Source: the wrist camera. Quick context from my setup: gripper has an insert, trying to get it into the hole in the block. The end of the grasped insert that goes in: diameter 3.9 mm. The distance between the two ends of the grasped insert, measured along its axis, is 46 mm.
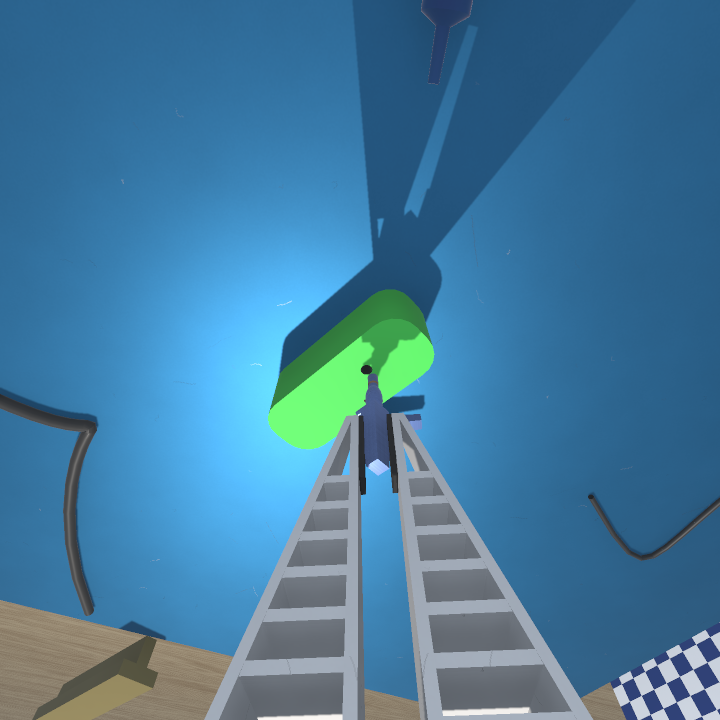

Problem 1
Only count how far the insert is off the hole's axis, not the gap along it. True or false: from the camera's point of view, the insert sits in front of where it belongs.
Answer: False
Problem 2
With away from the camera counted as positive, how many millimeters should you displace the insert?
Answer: -3.5 mm
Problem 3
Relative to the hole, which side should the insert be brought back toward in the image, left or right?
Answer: Left
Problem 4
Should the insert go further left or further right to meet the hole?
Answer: left
